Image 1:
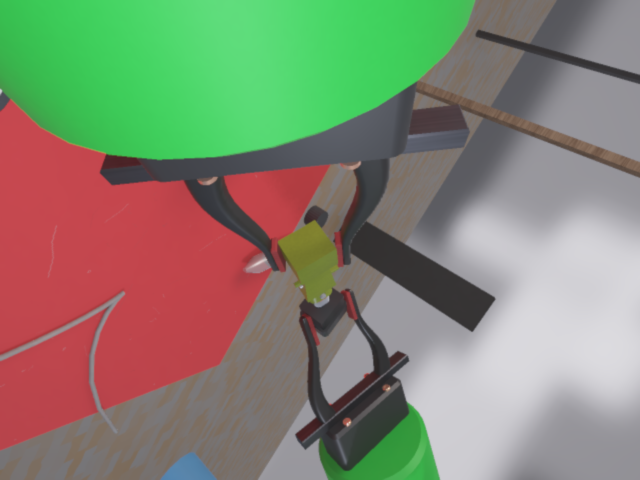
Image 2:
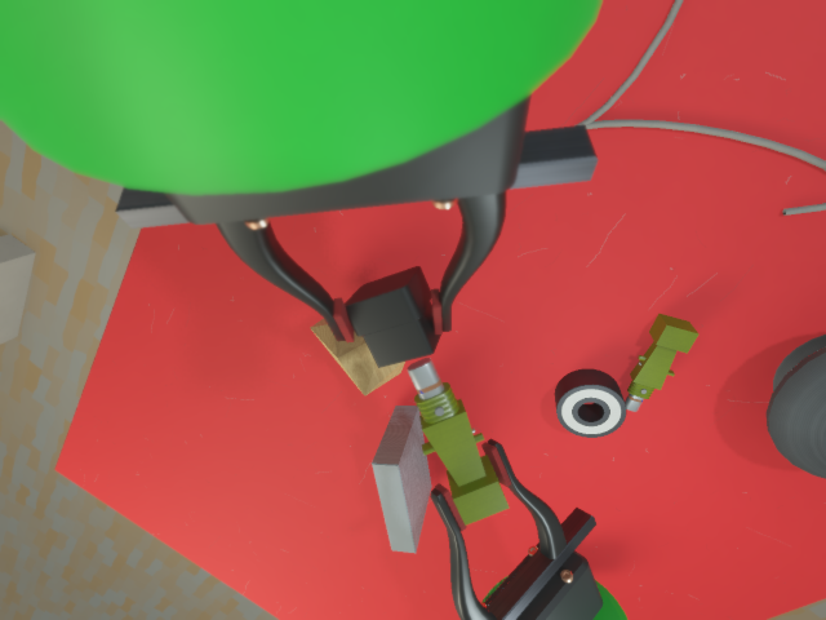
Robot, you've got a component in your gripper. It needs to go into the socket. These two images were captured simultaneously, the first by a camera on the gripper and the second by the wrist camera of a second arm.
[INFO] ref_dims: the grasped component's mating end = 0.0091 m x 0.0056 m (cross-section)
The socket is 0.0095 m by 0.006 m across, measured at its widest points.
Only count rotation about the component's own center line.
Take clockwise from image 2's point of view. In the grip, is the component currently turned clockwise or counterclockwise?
Clockwise
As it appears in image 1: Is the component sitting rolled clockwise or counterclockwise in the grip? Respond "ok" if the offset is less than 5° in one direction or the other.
Counterclockwise
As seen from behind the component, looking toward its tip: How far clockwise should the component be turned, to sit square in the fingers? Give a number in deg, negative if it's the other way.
+29
